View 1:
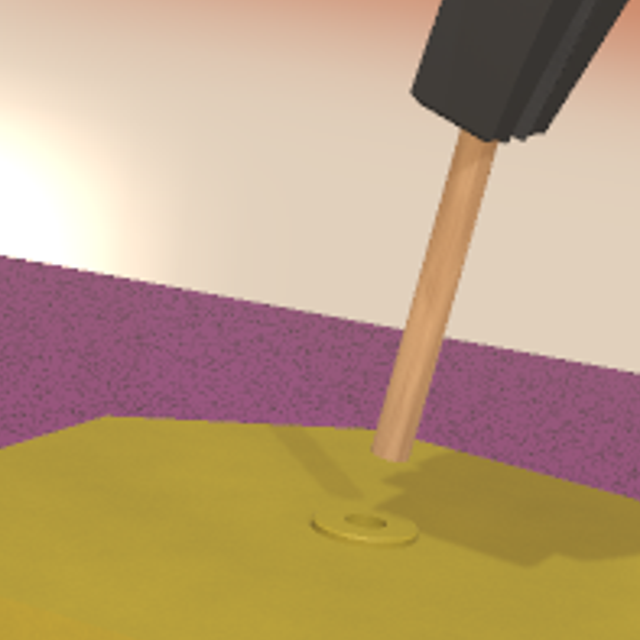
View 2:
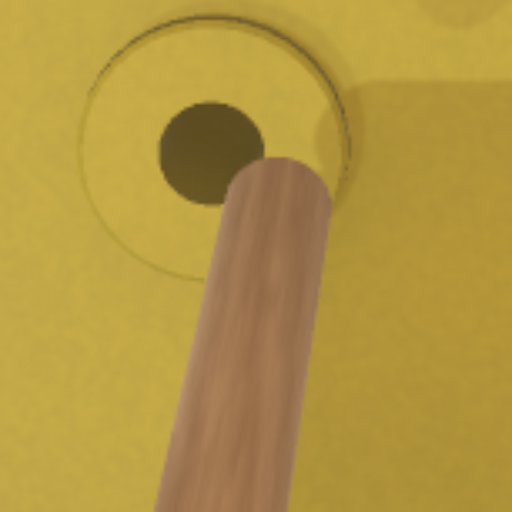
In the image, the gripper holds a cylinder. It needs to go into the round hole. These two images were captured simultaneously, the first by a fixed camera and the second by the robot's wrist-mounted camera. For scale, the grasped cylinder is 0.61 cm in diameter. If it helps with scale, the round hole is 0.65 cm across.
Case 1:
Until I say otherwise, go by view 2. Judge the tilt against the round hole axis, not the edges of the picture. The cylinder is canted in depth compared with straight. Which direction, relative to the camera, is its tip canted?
Toward the camera
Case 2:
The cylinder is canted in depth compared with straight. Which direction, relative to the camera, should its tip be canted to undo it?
Away from the camera
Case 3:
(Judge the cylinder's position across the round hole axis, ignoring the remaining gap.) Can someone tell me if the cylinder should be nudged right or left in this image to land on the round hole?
It should be nudged left.
